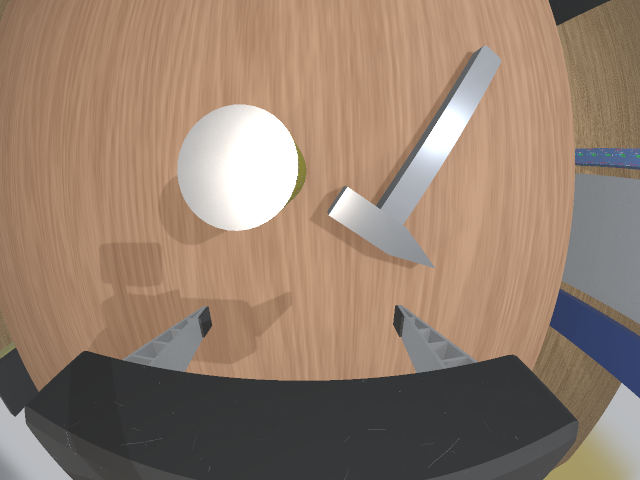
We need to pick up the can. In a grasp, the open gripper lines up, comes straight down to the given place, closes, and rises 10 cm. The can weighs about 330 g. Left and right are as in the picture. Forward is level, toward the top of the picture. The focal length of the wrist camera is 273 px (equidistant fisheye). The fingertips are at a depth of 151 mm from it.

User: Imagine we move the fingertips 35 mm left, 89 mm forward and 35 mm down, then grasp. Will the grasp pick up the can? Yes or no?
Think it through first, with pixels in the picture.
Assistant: Open fingertips: [172, 169] and [332, 159]
Their height above the table: 86 mm
Way in: clear.
The fingers overlap it by 36 mm from their tips.
Width at the pads: 65 mm
Once gripped, the pads press on it head-on.
Weight: about 330 g
Center of mass: [258, 169], 4 mm horizontally from the middle of where it's gripped
The pads can hold that.
Answer: Yes
